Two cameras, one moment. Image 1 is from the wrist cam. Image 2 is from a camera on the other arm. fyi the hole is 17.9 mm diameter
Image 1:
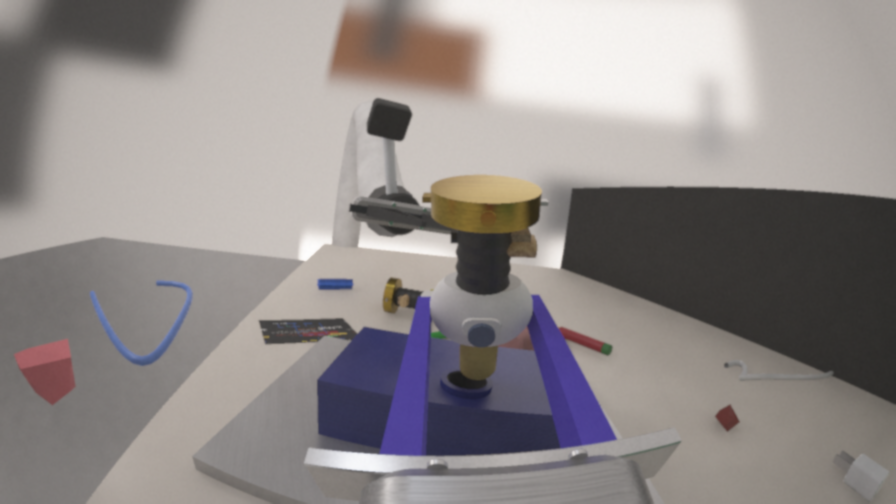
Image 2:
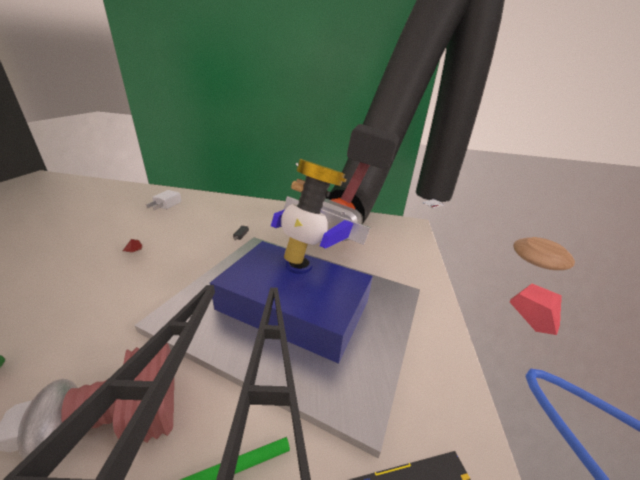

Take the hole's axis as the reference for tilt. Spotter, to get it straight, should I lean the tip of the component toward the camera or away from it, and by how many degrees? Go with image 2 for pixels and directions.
Away from the camera, 14.2°
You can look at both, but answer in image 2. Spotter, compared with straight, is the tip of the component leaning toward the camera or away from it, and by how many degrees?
Toward the camera, 14.2°
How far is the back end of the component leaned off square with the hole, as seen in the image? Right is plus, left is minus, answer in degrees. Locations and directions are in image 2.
15.1°
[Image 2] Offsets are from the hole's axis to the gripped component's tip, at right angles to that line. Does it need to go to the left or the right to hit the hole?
right
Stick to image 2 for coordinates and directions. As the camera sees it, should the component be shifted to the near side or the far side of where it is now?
the far side
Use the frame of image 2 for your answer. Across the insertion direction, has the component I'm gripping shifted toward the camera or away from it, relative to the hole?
It has shifted toward the camera.
